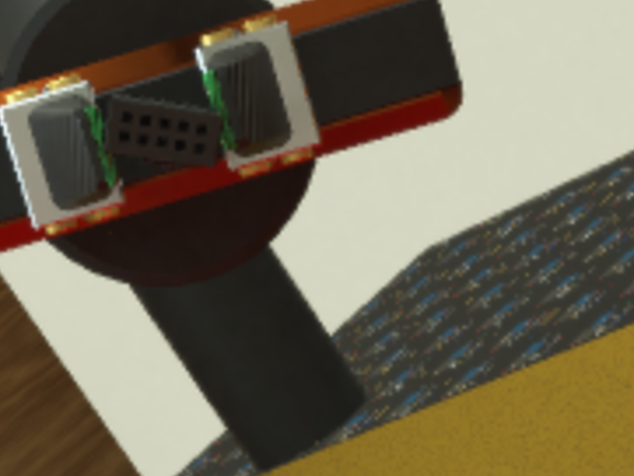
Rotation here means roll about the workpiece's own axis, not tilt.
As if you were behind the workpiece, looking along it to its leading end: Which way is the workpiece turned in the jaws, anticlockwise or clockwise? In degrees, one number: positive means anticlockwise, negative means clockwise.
25

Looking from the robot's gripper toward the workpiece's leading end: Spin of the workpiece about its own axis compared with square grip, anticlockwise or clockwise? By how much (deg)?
25° anticlockwise

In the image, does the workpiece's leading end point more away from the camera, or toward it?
toward
